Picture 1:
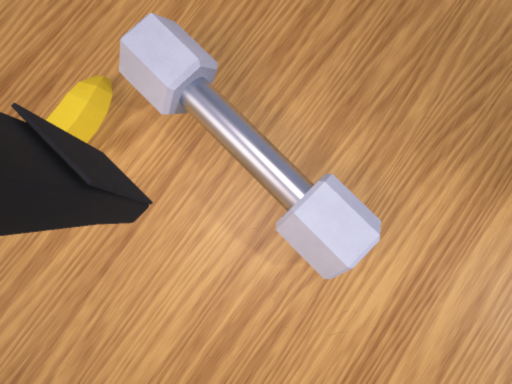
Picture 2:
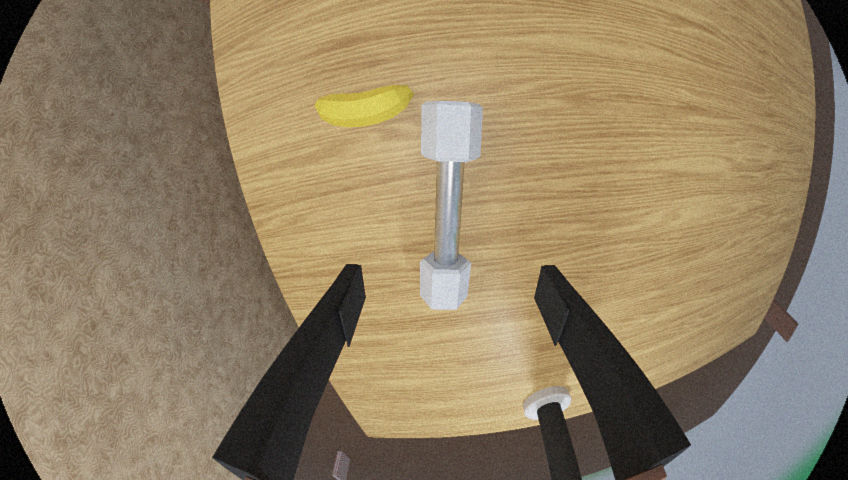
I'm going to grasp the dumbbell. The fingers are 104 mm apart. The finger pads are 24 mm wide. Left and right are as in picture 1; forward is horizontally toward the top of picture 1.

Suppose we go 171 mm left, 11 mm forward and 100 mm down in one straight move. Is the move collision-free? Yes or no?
Yes
